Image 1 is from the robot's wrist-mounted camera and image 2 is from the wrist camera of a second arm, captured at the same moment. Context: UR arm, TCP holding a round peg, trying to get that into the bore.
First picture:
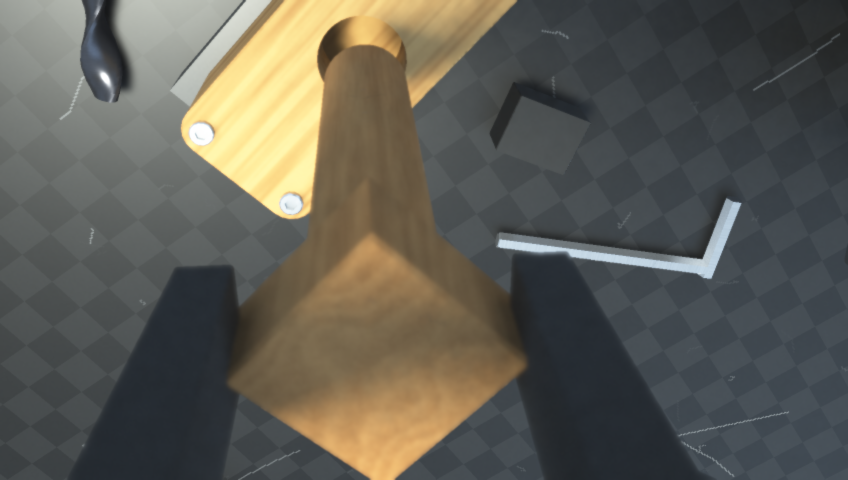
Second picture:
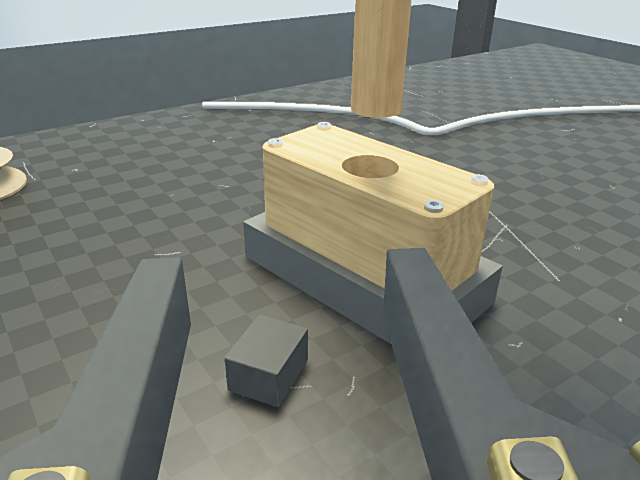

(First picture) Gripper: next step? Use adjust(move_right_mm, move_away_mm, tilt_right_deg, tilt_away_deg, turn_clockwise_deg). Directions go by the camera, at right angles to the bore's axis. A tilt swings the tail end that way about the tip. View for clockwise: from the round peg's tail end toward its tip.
adjust(-0.6, 0.7, 0, 0, 0)
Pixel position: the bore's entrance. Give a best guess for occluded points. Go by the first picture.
(362, 60)
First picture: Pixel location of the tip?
(365, 85)
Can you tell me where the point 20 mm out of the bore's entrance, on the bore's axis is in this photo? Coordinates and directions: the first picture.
(362, 86)
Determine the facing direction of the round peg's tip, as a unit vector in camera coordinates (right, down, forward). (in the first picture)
[-0.08, -0.47, 0.88]
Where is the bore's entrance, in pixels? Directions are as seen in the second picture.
(370, 166)
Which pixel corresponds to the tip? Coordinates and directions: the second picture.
(376, 109)
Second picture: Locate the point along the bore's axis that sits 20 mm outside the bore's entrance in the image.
(373, 113)
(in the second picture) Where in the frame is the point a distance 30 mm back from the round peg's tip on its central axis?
(382, 17)
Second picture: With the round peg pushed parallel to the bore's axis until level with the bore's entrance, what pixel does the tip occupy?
(372, 166)
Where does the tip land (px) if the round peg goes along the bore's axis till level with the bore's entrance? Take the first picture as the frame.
(364, 58)
